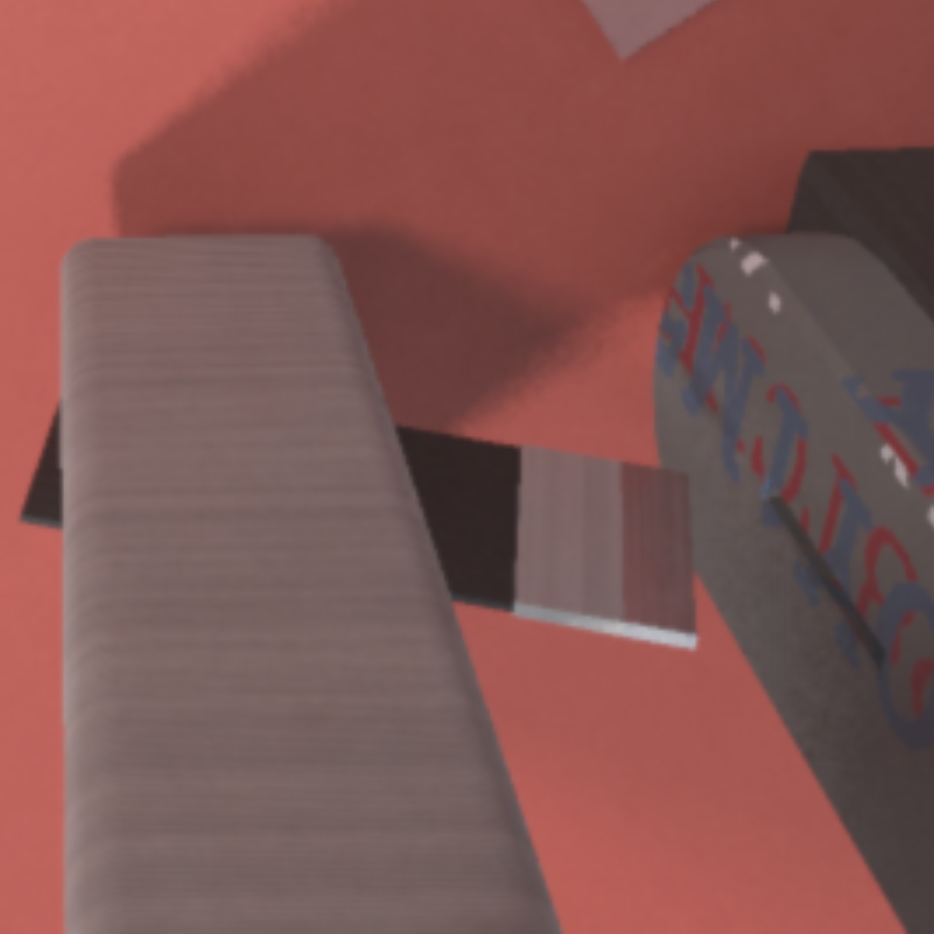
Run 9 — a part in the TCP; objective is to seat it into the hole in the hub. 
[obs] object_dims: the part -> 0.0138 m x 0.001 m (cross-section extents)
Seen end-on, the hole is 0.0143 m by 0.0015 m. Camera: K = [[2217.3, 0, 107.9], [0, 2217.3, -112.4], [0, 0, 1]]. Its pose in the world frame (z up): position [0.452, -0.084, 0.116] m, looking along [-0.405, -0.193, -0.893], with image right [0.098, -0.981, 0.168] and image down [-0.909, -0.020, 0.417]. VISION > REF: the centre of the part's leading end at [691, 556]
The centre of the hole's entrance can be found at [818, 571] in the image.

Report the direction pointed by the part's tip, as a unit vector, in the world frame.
[0.03, -0.93, 0.36]
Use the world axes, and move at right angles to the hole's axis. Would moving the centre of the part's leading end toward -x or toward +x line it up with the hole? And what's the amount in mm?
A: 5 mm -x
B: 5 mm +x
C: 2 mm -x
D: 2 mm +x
D
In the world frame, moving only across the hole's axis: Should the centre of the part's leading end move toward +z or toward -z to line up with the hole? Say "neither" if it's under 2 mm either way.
+z
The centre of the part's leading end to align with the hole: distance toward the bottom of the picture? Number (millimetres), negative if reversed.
1
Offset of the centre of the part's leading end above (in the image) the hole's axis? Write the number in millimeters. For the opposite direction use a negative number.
1
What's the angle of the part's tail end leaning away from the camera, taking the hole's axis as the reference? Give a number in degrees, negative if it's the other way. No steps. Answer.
16
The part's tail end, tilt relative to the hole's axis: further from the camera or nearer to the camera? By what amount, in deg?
further, 16°
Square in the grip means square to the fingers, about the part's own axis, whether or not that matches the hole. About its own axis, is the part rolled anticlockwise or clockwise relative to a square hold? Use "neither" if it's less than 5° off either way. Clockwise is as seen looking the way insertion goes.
clockwise
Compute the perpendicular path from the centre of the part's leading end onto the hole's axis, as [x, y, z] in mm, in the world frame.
[1.5, 0.0, 3.5]
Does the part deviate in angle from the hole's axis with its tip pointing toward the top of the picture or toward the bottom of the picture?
down
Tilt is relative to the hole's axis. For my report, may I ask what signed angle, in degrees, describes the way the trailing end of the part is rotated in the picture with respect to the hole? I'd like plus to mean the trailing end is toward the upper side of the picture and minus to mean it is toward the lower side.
+14°
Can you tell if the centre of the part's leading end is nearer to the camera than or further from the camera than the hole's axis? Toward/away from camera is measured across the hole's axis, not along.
further
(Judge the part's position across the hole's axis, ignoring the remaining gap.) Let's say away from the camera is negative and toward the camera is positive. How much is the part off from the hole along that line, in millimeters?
-4 mm
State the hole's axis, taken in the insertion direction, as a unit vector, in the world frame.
[0.03, -1.00, 0.00]
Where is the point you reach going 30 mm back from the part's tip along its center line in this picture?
[182, 466]
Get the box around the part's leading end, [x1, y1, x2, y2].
[685, 472, 697, 649]
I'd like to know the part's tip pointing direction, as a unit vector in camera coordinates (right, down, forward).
[0.98, 0.14, -0.15]
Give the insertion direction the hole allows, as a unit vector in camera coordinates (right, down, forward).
[0.98, -0.01, 0.18]
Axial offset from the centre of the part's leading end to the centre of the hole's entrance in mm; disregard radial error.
6 mm
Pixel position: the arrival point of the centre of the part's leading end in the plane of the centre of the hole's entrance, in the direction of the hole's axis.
[786, 550]
